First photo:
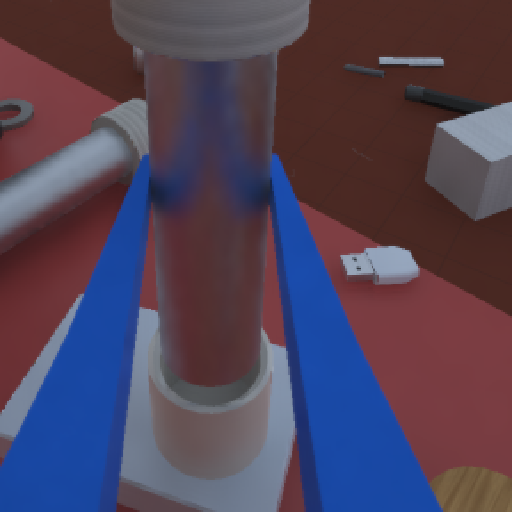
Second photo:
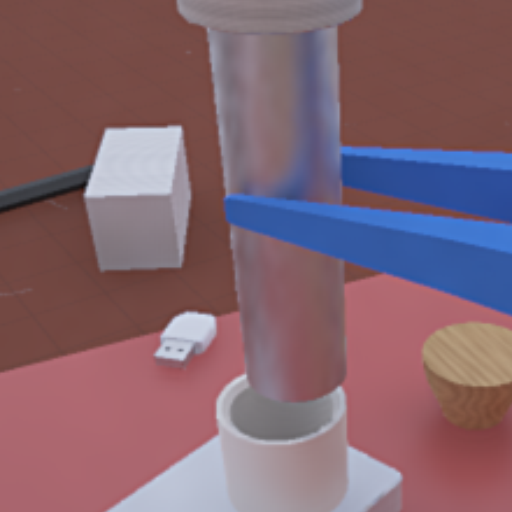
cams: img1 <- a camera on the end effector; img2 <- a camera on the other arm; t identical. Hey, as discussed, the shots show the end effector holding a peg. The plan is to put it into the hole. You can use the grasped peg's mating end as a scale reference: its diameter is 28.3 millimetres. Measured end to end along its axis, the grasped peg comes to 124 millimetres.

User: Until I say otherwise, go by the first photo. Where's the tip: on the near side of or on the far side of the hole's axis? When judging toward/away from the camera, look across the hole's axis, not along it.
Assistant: near side
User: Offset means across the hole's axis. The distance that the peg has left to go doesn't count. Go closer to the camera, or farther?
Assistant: Farther.
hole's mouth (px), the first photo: (210, 353)
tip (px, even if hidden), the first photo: (210, 346)
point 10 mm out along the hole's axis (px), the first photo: (210, 331)
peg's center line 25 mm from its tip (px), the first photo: (210, 282)
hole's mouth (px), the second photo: (281, 403)
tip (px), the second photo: (297, 377)
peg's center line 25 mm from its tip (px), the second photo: (292, 301)
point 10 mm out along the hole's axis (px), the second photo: (279, 375)
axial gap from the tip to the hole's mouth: 10.7 mm
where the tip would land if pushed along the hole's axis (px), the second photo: (299, 407)
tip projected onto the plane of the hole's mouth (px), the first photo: (210, 370)
